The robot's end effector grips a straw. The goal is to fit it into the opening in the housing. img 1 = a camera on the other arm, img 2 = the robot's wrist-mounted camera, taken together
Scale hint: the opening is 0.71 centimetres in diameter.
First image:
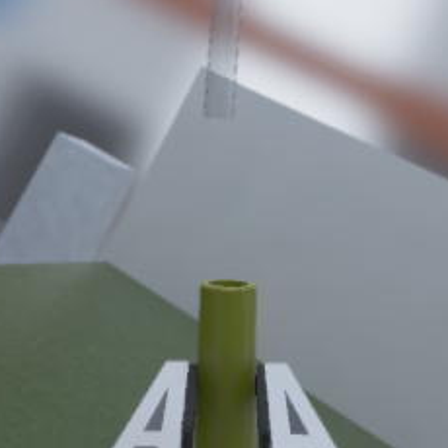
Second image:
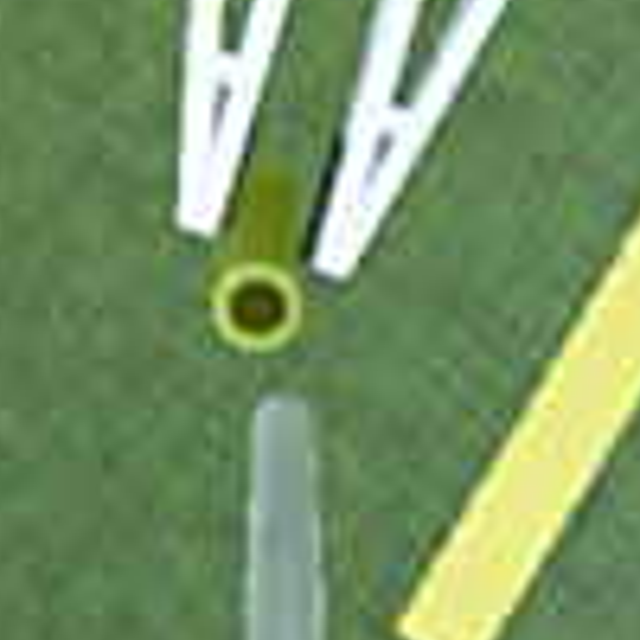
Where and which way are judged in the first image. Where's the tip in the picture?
[218, 118]
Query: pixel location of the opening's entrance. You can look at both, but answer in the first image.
[228, 283]
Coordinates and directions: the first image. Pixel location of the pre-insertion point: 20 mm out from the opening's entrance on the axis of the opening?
[230, 166]
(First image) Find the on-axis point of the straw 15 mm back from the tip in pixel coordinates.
[224, 40]
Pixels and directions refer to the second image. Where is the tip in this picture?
[284, 424]
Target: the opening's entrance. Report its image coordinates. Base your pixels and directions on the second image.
[257, 307]
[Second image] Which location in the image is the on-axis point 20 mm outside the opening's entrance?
[256, 386]
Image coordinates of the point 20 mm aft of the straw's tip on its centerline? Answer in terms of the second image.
[284, 500]
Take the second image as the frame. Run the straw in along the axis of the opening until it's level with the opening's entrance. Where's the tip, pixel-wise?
[281, 306]
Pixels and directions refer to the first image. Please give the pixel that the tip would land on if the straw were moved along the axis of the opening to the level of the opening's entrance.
[213, 283]
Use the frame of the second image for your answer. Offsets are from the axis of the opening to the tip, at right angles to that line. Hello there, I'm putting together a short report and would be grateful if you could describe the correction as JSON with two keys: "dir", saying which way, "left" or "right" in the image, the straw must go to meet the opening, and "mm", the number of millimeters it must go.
{"dir": "left", "mm": 2.8}
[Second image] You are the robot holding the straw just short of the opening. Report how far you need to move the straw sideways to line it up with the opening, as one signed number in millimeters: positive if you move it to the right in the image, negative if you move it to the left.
-2.8 mm
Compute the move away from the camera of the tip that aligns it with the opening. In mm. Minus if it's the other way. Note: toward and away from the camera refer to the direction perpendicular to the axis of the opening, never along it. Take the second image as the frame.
0.1
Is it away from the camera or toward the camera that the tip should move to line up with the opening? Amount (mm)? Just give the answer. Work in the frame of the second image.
0.1 mm away
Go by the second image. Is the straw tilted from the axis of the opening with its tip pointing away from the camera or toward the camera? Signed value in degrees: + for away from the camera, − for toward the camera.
7
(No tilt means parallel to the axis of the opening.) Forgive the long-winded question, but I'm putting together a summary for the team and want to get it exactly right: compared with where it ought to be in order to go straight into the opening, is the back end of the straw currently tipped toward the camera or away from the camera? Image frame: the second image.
Toward
